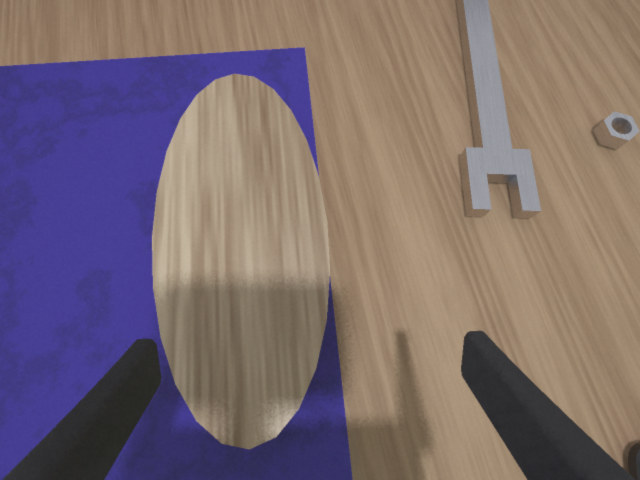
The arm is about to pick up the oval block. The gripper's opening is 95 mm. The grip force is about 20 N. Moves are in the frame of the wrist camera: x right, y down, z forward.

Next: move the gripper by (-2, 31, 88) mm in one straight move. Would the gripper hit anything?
Yes.
